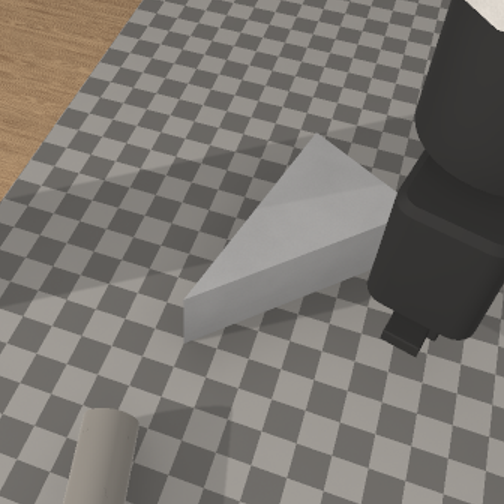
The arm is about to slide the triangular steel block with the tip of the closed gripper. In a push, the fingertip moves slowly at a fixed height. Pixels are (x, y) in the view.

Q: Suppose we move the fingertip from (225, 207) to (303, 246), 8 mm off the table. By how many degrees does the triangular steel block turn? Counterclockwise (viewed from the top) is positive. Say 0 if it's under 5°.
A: 0
